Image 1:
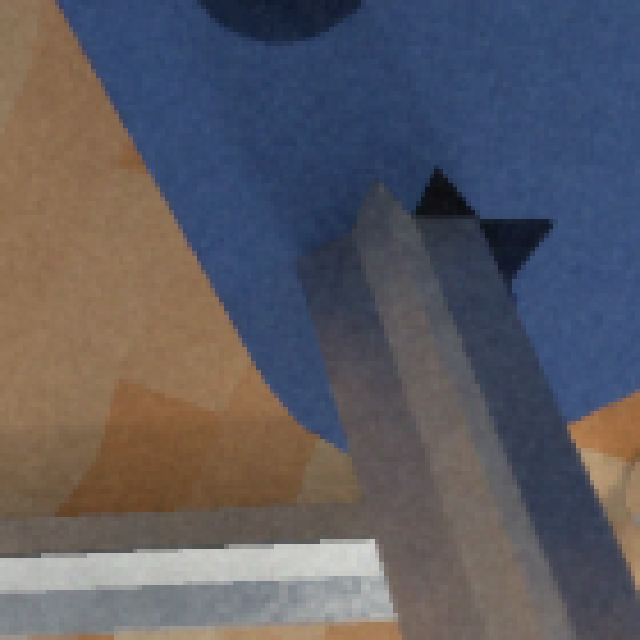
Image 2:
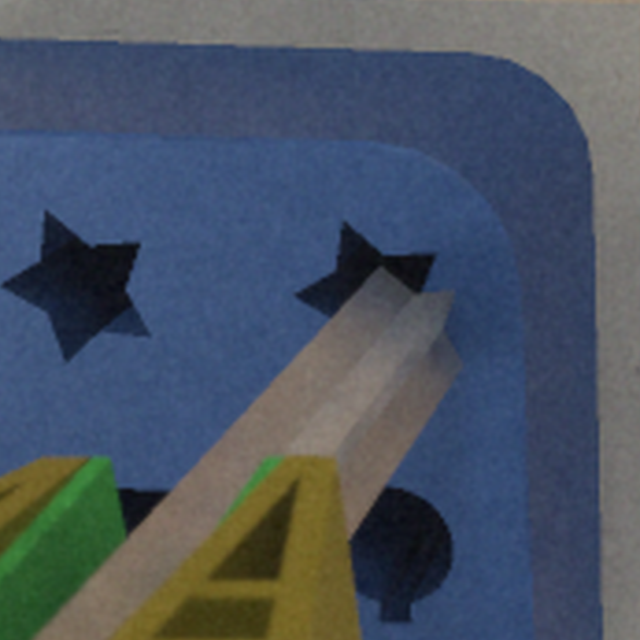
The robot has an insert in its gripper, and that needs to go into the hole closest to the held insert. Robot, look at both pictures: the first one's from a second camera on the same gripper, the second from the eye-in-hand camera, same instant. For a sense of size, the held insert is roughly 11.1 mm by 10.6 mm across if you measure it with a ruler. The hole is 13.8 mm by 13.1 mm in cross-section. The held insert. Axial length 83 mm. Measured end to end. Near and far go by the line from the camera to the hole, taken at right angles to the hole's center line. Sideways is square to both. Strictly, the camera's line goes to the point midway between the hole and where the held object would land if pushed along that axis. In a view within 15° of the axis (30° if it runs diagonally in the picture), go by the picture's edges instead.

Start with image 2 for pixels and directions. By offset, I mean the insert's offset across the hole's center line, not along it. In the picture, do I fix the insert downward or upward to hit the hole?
Fix it upward in the picture.

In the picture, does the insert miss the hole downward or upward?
It misses downward in the picture.

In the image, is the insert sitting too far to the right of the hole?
Yes

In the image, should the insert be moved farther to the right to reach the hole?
No

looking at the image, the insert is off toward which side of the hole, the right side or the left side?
the right side
